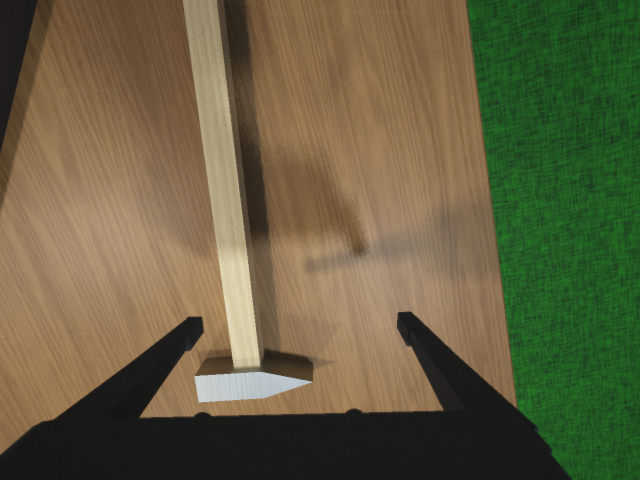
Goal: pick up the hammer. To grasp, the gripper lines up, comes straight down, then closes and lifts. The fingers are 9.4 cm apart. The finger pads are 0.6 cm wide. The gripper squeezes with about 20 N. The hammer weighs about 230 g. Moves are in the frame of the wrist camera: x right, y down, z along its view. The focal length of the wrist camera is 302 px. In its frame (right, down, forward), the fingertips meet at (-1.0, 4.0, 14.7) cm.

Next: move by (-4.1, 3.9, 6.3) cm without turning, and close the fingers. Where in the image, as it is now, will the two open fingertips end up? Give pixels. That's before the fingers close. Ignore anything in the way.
(179, 354) and (315, 351)

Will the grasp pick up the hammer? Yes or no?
Yes

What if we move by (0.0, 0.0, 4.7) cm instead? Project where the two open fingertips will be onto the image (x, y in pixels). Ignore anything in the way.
(231, 304) and (378, 300)

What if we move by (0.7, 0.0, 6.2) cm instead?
(248, 299) and (384, 296)
